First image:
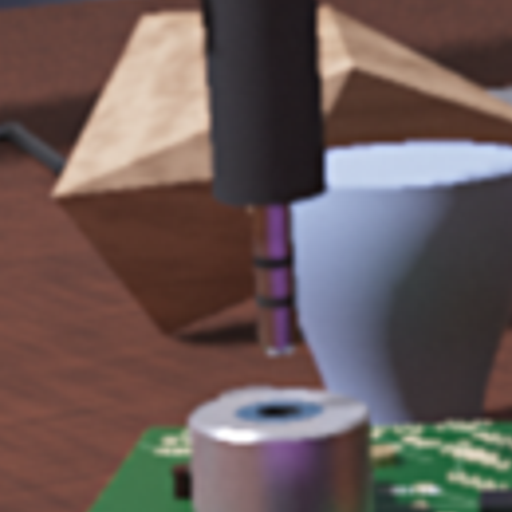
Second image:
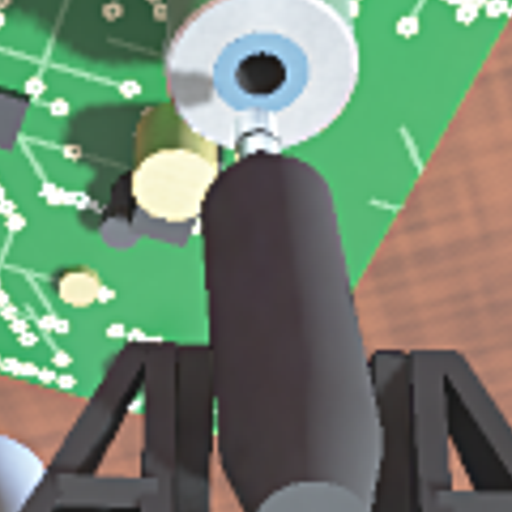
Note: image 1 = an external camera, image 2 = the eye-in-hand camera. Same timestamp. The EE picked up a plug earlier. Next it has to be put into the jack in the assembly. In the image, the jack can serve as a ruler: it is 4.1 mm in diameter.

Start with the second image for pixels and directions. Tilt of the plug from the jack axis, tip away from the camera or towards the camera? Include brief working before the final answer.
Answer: If it were straight, the plug would be seen about 33° from end-on
It's seen about 28° from end-on
Its back end leans 33 - 28 = 5° towards the camera, so its tip points away from the camera
=> away
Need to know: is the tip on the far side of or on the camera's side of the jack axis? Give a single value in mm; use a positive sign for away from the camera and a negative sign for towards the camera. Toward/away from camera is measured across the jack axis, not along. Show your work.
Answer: The second image: tip at [253, 124], jack at [260, 74]
The first image: tip at [280, 349], jack at [279, 411]
Let g be the gap along the axis, d the offset away from the second image's camera, and s the offset to the right in the second image
s ≈ -0.8 mm
In the second image it looks 3.9 mm out along the axis: 0.51 g + 0.86 d = 3.9
In the first image it looks 5.4 mm out along the axis: 0.97 g + 0.24 d - 0.07 s = 5.4
Solving: g = 5.1 mm, d = 1.5 mm
=> 1.5
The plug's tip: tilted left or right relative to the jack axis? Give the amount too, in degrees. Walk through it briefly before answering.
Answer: Tip at [253, 124]
30 mm back along its center line: [283, 334]
If it were straight, that would be at [268, 368]
The difference has a component of 17.5 px right
At about 15.4 px/mm, that's 17.5 / 15.4 = 1.1 mm
Its back end leans asin(1.1 / 30) = 2° that way, so its tip points left
=> left, 2°
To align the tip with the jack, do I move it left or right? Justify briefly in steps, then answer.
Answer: Tip at [253, 124], jack at [260, 74]
Gap along the axis ≈ 5.1 mm
Pushed straight in, it lands at [251, 90]
Its miss has a component of 10.0 px left
Scale that way ≈ 12.39 px/mm
Offset = 10.0 / 12.39 = 0.8 mm
=> right
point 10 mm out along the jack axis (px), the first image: [273, 298]
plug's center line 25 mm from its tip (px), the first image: [262, 64]
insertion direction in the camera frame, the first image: [0.07, 0.97, 0.22]
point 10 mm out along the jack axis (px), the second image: [265, 141]
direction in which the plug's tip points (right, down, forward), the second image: [0.08, -0.58, 0.81]
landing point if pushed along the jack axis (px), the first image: [283, 406]
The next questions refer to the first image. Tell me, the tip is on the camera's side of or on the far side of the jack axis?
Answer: far side
